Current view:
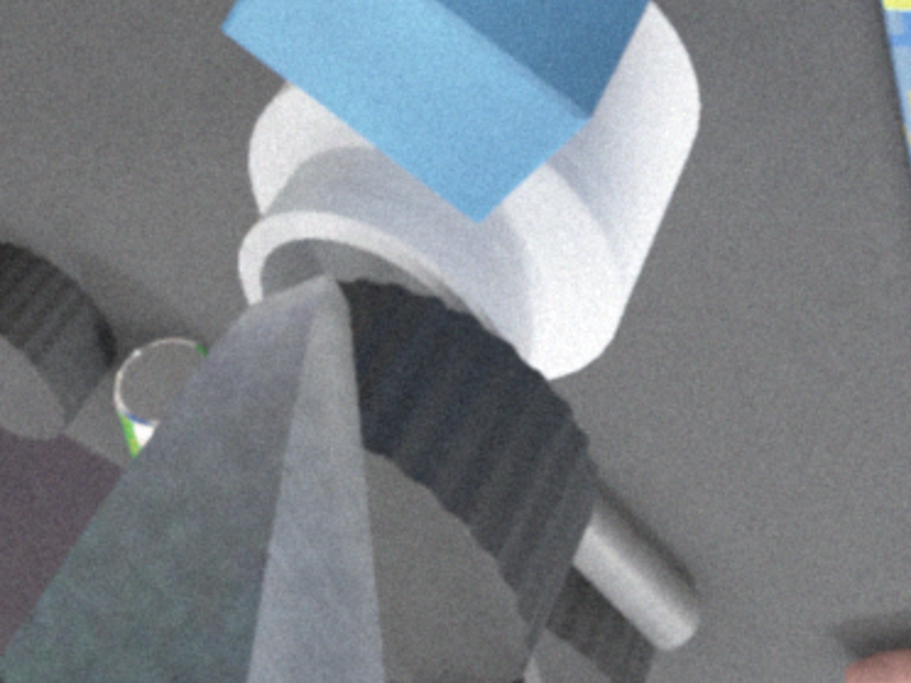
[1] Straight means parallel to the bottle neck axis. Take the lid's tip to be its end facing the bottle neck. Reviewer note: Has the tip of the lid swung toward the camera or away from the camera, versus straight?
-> The tip has swung 3° away from the camera.

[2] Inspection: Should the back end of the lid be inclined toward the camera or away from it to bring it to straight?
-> The back end should be inclined 3° away from the camera.

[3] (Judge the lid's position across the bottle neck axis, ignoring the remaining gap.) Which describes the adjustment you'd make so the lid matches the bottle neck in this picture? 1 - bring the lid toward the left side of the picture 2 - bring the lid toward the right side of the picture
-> 1

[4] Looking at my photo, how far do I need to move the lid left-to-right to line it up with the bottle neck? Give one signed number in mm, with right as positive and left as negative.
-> -11.0 mm

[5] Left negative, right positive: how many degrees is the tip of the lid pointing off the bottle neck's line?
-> 3°

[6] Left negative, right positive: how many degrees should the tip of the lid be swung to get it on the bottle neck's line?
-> -3°

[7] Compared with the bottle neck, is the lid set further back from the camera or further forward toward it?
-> Further back
